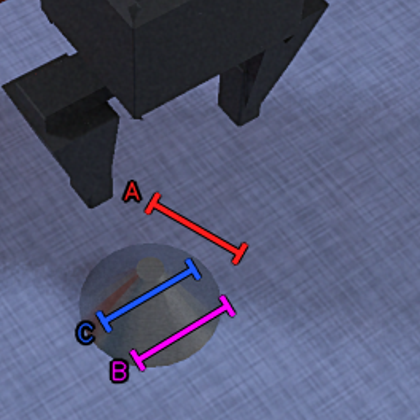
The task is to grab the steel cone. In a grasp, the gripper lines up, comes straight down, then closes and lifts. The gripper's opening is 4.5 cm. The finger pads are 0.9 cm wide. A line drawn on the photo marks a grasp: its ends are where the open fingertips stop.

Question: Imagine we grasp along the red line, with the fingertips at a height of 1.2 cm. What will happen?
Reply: The fingers miss it, and close on air.
